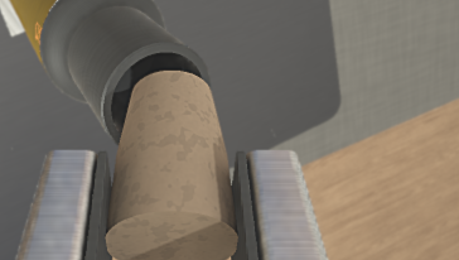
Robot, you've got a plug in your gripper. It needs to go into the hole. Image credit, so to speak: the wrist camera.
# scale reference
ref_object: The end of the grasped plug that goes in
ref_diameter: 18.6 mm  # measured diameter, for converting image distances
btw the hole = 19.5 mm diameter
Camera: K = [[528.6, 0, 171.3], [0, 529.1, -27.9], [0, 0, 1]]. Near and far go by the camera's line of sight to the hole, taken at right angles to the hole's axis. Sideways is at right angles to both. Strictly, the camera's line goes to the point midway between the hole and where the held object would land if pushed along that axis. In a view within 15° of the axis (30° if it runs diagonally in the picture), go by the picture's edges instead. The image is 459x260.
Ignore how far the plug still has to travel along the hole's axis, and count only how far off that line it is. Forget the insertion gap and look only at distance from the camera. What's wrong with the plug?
Too close to the camera.

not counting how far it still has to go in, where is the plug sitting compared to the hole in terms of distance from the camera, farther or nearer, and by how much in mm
nearer, 1.5 mm

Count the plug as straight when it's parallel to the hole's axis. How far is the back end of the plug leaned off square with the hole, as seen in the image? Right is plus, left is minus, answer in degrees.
-34.0°

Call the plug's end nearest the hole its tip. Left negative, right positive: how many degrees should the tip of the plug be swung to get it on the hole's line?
-34.0°

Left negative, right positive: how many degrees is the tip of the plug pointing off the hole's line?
34.0°

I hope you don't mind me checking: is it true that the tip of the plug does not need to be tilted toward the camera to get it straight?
Yes

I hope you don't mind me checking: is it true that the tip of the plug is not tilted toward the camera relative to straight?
No

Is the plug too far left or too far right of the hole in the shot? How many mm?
Right, 2.1 mm

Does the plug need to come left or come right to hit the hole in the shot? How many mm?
Left, 2.1 mm
